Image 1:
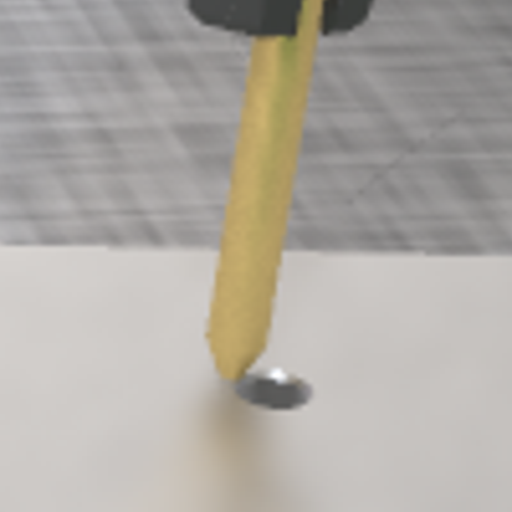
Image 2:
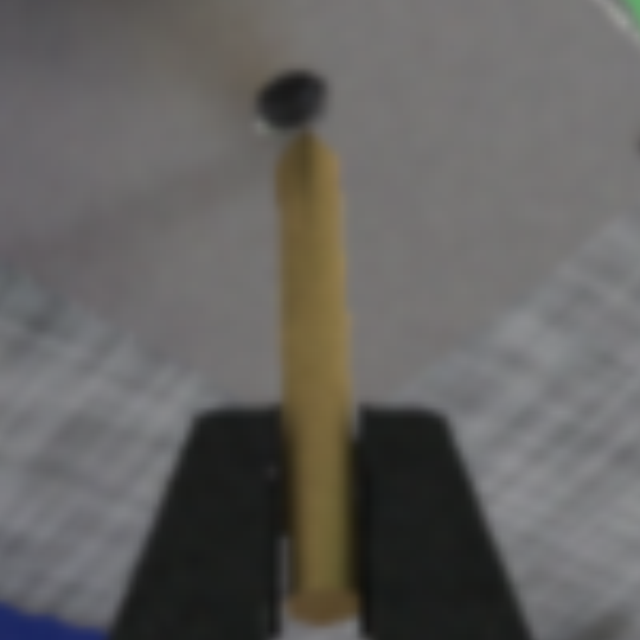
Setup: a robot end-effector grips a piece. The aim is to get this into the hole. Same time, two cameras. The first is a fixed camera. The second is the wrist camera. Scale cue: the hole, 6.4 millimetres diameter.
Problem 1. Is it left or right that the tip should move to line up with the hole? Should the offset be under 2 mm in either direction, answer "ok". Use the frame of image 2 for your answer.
ok

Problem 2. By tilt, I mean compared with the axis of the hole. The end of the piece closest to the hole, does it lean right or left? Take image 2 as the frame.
It leans right.

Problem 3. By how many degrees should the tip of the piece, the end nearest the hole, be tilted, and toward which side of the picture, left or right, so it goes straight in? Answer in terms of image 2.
14° to the left

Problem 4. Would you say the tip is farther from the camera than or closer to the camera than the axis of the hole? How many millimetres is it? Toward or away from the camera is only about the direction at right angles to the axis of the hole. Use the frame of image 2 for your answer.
4.2 mm farther

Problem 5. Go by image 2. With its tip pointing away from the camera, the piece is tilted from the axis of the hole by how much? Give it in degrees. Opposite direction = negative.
-1

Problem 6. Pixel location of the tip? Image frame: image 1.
[230, 377]

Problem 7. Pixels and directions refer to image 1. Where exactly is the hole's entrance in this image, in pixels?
[274, 390]

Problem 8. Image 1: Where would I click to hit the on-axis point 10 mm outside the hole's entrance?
[285, 293]

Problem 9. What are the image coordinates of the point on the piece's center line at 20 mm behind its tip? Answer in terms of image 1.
[264, 166]

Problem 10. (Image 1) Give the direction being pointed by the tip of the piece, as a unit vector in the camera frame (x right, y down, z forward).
[-0.13, 0.95, 0.28]

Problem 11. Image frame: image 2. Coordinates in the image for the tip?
[306, 140]

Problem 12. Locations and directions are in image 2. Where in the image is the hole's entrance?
[291, 105]

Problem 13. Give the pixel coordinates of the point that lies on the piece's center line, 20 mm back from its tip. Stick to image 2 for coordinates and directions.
[312, 304]

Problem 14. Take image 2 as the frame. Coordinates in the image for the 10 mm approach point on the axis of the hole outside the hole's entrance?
[321, 174]

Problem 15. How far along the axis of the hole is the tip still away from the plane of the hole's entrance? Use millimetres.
0.4 mm

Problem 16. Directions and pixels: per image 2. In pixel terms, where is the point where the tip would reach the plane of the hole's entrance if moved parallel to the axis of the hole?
[305, 137]

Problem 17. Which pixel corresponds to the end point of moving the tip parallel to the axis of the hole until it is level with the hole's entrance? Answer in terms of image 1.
[230, 380]
